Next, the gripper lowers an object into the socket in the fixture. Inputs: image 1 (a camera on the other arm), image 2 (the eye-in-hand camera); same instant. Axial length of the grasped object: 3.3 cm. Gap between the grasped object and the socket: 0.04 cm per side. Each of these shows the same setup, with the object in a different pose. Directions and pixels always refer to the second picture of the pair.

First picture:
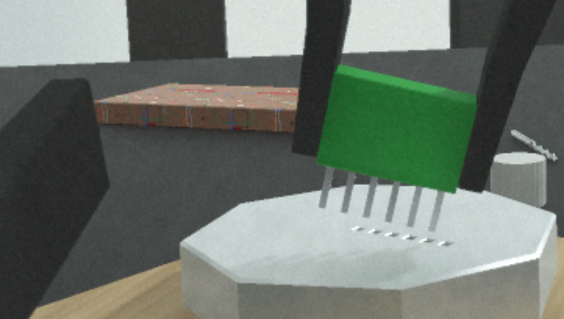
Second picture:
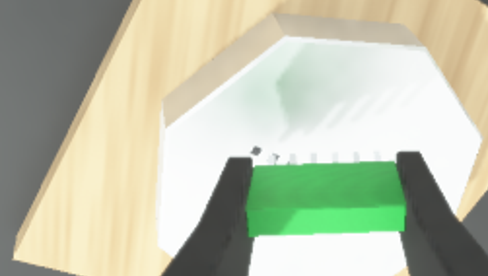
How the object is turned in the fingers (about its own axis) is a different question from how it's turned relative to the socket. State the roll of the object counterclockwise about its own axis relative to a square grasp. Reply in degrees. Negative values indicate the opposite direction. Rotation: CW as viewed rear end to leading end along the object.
0

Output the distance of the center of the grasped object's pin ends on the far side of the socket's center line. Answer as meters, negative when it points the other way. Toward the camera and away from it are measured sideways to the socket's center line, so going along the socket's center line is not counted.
-0.0053

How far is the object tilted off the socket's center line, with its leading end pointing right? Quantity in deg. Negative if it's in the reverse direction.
10

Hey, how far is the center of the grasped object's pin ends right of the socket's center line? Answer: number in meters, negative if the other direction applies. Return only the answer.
0.0070

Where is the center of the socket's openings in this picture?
[299, 168]

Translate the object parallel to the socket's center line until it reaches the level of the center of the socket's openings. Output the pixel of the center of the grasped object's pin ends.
[317, 141]

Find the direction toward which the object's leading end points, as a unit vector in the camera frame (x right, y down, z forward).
[-0.02, -0.42, 0.91]

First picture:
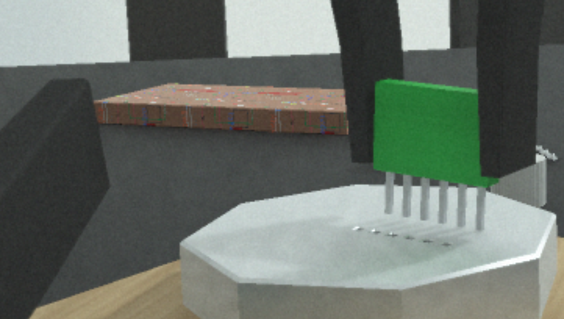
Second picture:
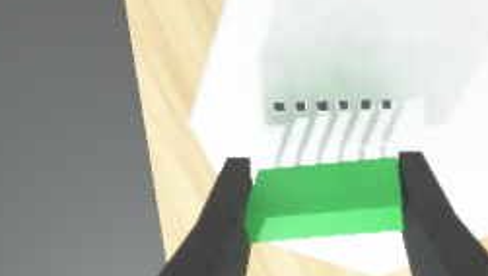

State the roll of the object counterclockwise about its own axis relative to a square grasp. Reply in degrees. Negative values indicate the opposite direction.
6

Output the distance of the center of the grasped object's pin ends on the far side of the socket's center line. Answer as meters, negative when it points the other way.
0.0117

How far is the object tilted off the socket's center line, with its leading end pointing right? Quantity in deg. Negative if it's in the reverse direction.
3

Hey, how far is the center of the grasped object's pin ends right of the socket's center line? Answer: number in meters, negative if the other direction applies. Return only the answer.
-0.0008

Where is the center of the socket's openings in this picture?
[332, 106]

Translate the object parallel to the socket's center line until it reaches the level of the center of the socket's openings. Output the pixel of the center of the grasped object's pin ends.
[330, 151]

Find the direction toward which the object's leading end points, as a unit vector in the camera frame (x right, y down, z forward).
[0.04, -0.45, 0.89]
